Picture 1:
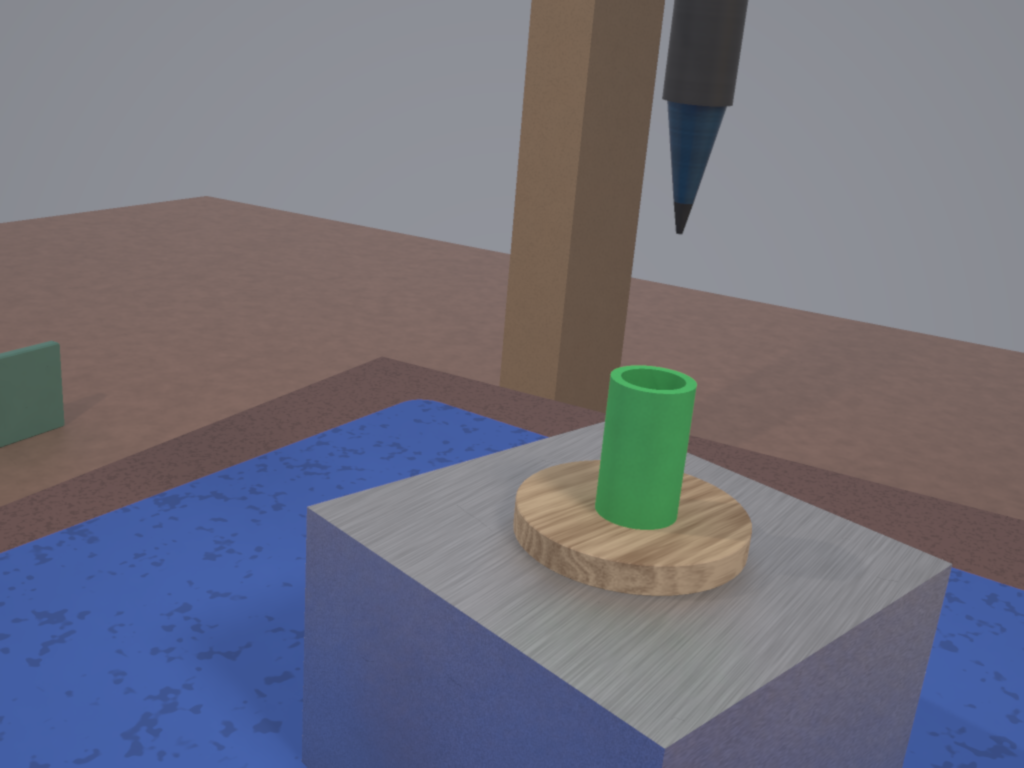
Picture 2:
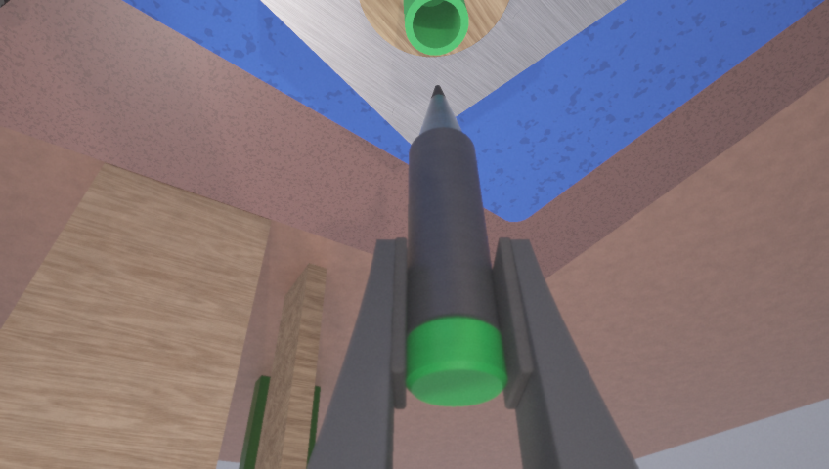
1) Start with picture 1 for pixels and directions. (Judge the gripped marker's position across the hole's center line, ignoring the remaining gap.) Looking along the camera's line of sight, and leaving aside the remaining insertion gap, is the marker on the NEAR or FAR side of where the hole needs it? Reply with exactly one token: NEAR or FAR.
NEAR
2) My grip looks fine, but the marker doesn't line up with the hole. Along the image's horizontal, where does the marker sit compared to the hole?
To the right of it.
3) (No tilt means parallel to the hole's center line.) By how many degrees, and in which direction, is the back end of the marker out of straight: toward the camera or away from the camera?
2°, toward the camera
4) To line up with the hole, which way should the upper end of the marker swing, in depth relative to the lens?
Away from the lens
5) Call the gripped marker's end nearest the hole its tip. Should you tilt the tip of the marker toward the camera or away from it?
toward
